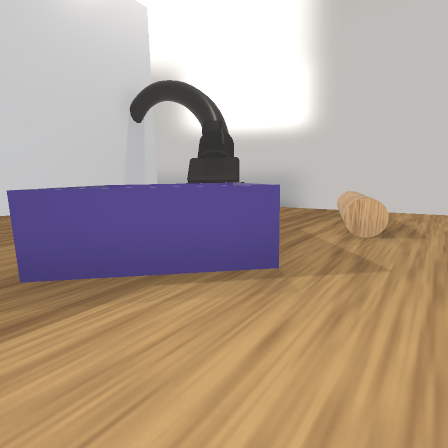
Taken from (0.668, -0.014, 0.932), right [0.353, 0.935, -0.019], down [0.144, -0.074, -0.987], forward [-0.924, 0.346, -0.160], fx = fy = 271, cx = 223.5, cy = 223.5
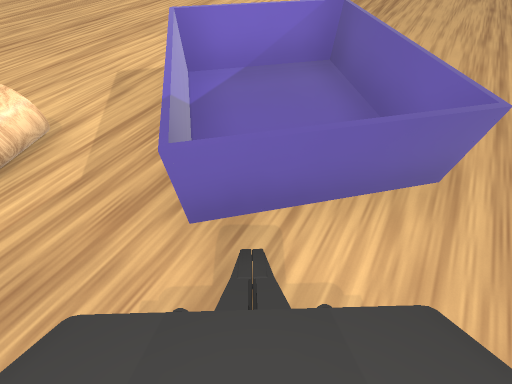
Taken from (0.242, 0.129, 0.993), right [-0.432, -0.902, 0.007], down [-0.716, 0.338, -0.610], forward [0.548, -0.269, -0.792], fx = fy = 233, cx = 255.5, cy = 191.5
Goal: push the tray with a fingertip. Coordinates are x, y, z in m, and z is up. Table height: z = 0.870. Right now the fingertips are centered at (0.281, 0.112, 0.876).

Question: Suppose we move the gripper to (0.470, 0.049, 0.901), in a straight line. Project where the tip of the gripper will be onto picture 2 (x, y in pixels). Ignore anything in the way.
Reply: (226, 49)

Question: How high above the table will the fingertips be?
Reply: 0.031 m

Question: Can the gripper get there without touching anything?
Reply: No.
